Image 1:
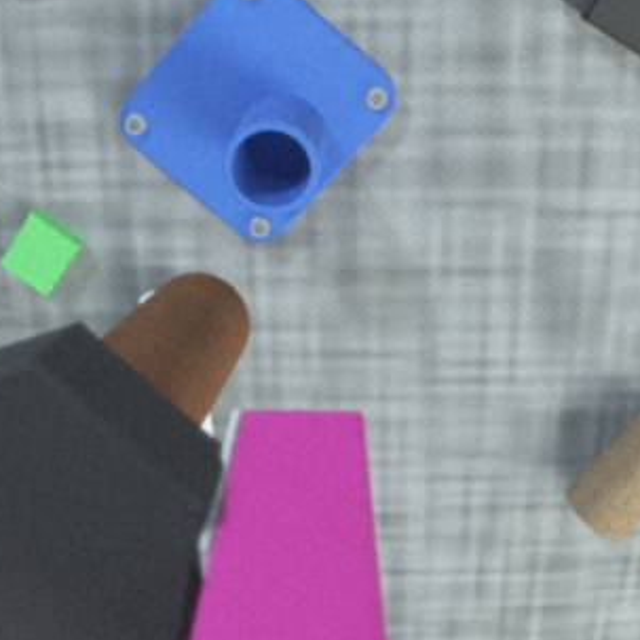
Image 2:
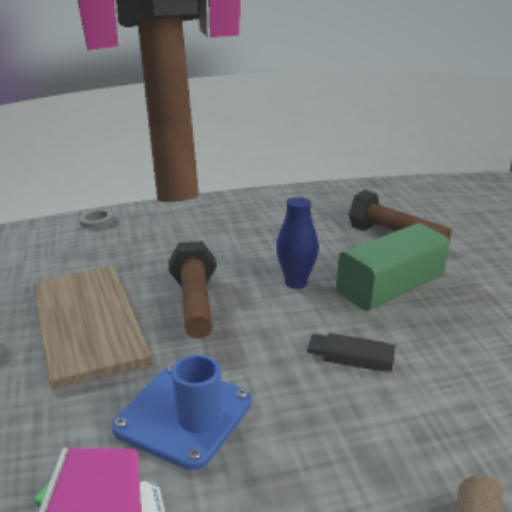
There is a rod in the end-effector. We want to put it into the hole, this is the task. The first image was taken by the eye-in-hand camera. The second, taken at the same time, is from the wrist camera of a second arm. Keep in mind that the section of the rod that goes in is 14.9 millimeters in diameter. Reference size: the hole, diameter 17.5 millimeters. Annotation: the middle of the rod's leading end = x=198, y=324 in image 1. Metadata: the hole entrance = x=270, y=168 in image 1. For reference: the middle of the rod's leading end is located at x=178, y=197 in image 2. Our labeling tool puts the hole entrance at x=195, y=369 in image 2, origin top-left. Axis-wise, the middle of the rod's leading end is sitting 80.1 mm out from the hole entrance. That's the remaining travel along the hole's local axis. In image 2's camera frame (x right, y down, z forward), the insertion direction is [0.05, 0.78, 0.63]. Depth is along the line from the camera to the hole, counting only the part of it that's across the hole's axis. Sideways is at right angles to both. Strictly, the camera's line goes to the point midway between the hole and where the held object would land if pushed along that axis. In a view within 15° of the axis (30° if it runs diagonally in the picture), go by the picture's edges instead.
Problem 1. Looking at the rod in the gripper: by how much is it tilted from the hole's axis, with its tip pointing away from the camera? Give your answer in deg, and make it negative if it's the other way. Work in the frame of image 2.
-11
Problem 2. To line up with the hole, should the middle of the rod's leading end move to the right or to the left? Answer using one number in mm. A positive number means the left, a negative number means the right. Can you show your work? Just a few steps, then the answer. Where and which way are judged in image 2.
Tip at x=178, y=197, hole at x=195, y=369
Gap along the axis ≈ 80.1 mm
Pushed straight in, it lands at x=192, y=370
Its miss has a component of 3.5 px to the left
Scale that way ≈ 2.32 px/mm
Offset = 3.5 / 2.32 = 1.5 mm
Answer: -1.5
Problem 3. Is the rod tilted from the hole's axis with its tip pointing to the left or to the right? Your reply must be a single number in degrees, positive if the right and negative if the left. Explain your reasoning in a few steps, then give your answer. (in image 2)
Tip at x=178, y=197
50 mm back along its center line: x=163, y=57
If it were straight, that would be at x=167, y=58
The difference has a component of 3.9 px to the left
At about 3.05 px/mm, that's 3.9 / 3.05 = 1.3 mm
Its tail end leans asin(1.3 / 50) = 1° that way, so its tip points to the right
Answer: +1
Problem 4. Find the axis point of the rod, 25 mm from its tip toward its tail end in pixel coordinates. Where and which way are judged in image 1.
x=158, y=372
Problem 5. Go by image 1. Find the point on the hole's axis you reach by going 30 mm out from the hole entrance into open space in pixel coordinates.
x=253, y=212
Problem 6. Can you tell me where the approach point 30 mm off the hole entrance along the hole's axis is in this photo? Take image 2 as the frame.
x=191, y=312
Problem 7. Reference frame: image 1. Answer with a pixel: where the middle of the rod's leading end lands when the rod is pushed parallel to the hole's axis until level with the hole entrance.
x=263, y=169
